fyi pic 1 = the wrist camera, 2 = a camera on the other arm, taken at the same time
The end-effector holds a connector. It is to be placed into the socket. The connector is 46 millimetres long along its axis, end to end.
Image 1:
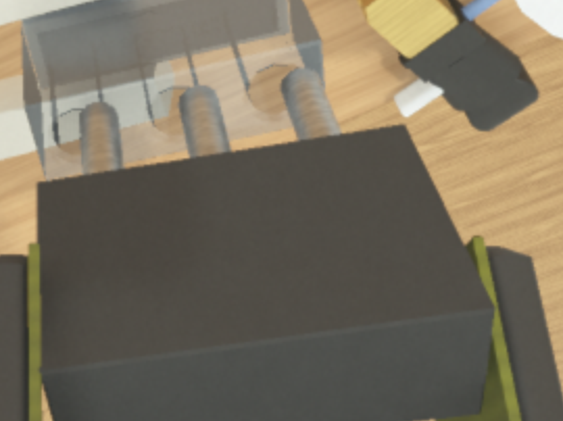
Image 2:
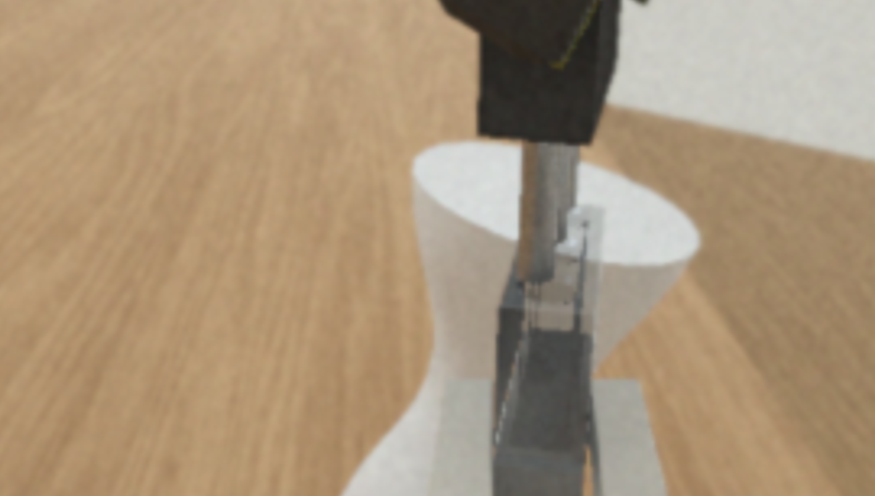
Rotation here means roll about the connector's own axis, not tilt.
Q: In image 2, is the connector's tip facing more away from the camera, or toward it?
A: Away
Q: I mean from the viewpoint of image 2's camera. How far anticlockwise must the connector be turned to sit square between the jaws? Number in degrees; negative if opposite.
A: -10
